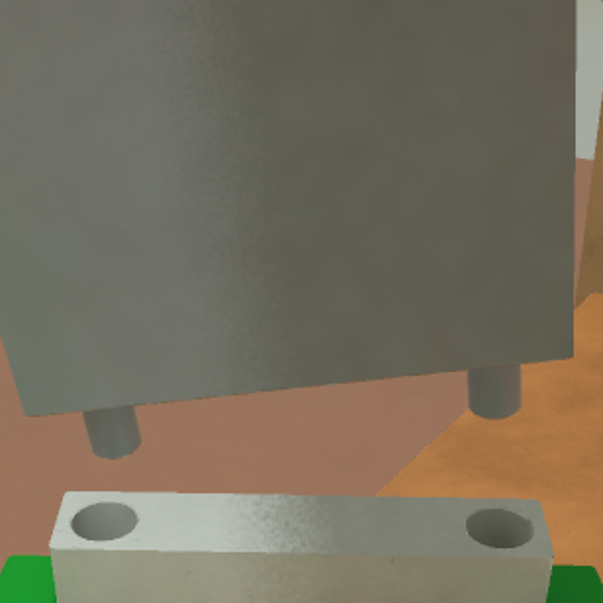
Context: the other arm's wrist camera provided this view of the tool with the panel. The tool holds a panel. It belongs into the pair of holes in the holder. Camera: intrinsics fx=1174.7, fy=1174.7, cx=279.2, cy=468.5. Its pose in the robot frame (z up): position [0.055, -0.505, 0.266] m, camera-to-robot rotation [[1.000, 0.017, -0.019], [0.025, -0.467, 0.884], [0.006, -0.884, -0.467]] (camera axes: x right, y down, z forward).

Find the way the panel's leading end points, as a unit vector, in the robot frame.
[0.14, 0.13, -0.98]
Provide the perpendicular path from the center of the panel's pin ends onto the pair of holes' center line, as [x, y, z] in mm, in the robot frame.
[-0.1, -8.7, -1.0]
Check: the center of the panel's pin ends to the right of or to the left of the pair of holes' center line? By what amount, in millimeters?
right, 0.1 mm
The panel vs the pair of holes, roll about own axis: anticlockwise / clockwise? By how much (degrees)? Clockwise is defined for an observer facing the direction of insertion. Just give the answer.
anticlockwise, 1°
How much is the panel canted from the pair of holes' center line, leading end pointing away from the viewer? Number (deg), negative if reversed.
0
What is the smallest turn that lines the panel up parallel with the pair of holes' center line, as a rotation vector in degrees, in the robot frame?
[0, 8, 1]
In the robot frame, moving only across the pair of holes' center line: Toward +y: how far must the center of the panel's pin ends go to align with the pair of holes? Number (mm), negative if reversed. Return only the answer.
-8.7
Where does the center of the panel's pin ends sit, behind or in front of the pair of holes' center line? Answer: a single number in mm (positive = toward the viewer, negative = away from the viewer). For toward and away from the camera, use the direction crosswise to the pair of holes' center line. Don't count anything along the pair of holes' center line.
-8.8
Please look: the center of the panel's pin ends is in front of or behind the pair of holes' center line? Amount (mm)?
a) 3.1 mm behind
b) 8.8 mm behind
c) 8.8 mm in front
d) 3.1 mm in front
b
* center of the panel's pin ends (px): [304, 429]
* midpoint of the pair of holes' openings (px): [301, 523]
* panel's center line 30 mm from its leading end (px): [261, 135]
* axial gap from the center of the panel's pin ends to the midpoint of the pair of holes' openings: 5.1 mm
